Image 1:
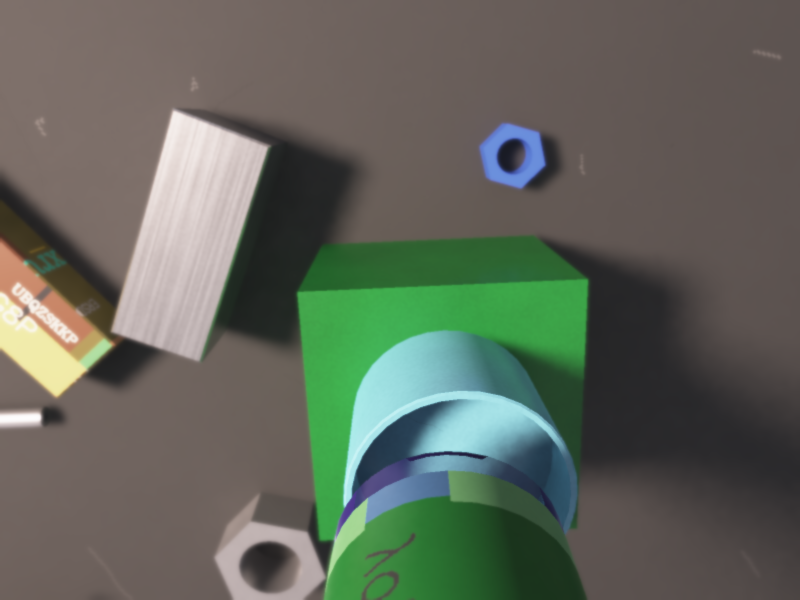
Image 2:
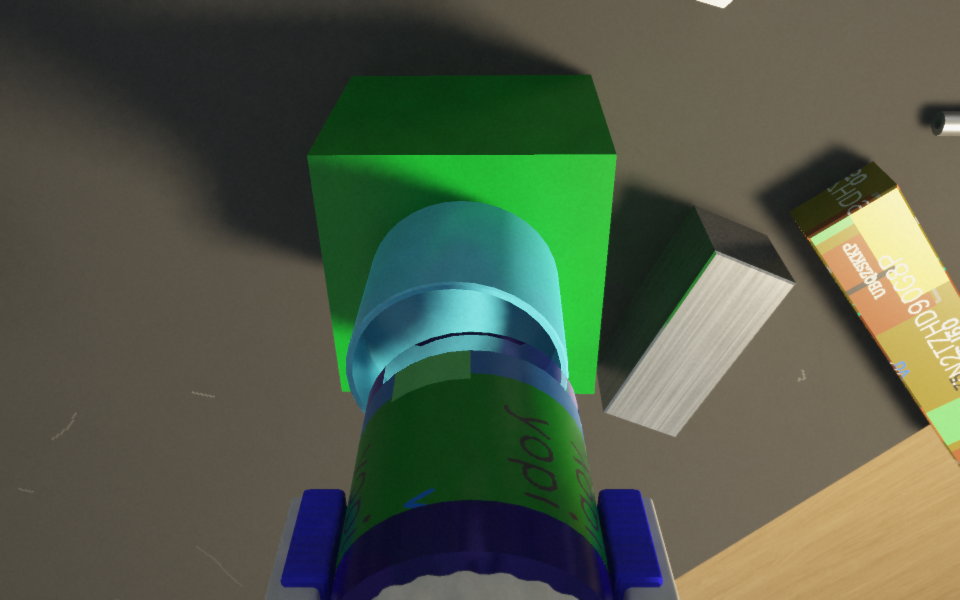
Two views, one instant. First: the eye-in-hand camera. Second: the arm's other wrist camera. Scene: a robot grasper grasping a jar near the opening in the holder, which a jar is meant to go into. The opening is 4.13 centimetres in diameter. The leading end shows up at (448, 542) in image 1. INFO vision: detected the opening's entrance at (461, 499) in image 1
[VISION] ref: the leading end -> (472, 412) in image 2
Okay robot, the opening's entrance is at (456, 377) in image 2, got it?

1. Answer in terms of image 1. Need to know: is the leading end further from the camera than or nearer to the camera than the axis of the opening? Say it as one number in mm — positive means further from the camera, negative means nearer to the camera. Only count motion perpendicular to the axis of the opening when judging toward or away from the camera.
0.4

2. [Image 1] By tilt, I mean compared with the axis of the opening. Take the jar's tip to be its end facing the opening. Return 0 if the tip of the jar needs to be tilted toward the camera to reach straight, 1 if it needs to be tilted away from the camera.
1

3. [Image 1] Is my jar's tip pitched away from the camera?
No.

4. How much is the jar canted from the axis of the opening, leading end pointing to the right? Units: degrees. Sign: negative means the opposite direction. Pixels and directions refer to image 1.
2

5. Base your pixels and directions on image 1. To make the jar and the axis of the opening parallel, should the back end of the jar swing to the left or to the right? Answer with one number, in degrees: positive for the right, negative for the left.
2
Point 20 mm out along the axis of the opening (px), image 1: (475, 574)
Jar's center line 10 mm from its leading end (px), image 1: (451, 586)
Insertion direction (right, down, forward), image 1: [-0.02, -0.28, 0.96]
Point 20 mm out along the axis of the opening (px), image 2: (450, 449)
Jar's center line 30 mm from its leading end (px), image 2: (471, 542)
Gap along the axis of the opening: 11.1 mm
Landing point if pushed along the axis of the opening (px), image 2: (474, 374)
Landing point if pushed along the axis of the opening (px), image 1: (442, 504)

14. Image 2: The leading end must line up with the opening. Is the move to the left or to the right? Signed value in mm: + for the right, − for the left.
-3.4

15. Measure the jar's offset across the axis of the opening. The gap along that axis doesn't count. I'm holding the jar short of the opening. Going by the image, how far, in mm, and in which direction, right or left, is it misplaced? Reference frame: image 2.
3.4 mm, right
